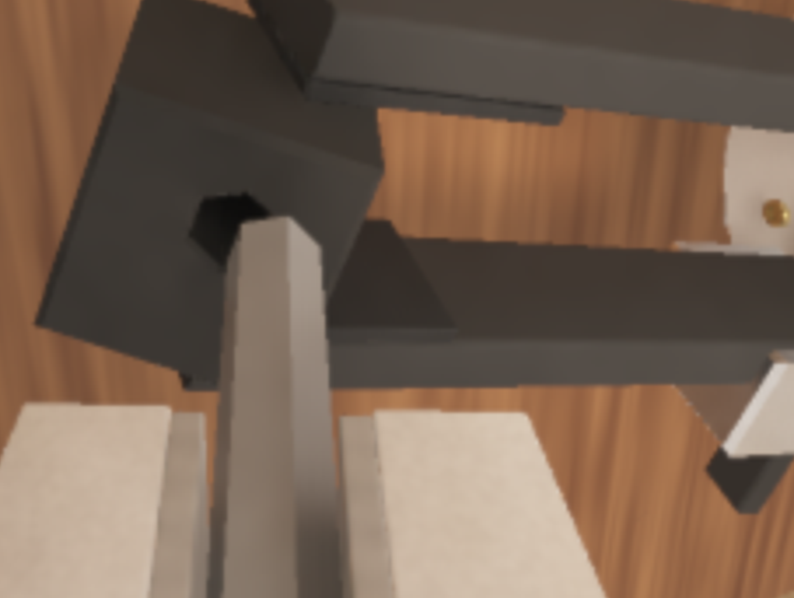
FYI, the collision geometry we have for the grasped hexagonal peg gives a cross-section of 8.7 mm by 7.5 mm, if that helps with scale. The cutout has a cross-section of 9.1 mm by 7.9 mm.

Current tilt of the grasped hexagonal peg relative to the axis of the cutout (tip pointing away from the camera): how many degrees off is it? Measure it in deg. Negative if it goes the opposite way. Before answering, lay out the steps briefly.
Tip at (273, 253)
30 mm back along its center line: (273, 547)
If it were straight, that would be at (263, 563)
The difference has a component of 15.8 px closer to the camera
At about 11.75 px/mm, that's 15.8 / 11.75 = 1.3 mm
Its tail end leans asin(1.3 / 30) = 2° that way, so its tip points farther from the camera
=> 2
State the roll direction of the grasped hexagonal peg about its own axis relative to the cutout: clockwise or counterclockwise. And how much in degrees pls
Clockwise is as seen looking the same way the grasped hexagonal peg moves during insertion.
1 degree counterclockwise
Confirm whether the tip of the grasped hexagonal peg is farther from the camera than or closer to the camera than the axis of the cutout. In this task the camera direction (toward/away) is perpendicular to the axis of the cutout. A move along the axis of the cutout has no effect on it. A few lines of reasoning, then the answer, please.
Tip at (273, 253), cutout at (232, 232)
Gap along the axis ≈ 4.9 mm
Pushed straight in, it lands at (274, 219)
Its miss has a component of 16.4 px closer to the camera
Scale that way ≈ 8.73 px/mm
Offset = 16.4 / 8.73 = 1.9 mm
=> closer
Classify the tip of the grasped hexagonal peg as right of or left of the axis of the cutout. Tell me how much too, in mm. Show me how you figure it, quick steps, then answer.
Tip at (273, 253), cutout at (232, 232)
Gap along the axis ≈ 4.9 mm
Pushed straight in, it lands at (274, 219)
Its miss has a component of 40.5 px right
Scale that way ≈ 10.32 px/mm
Offset = 40.5 / 10.32 = 3.9 mm
=> 3.9 mm right
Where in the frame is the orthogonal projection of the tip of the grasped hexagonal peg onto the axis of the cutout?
(229, 266)
